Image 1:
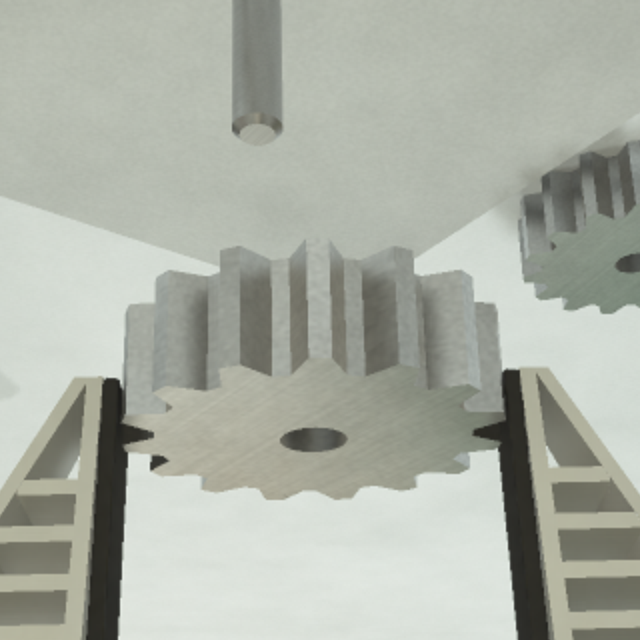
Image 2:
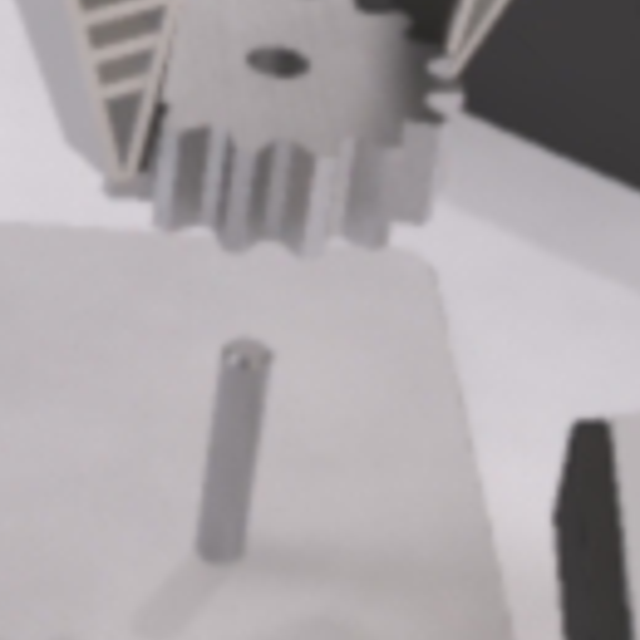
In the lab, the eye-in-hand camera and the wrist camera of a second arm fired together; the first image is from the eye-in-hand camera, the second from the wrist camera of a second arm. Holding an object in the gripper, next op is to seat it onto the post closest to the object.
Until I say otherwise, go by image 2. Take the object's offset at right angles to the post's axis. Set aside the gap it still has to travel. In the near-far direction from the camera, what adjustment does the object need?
Move it farther from the camera.
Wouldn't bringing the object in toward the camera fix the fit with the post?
No
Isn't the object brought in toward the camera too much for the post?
Yes
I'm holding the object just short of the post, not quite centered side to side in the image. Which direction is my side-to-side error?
Leftward.
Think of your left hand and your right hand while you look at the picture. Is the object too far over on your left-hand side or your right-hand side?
It's too far over on the left-hand side.
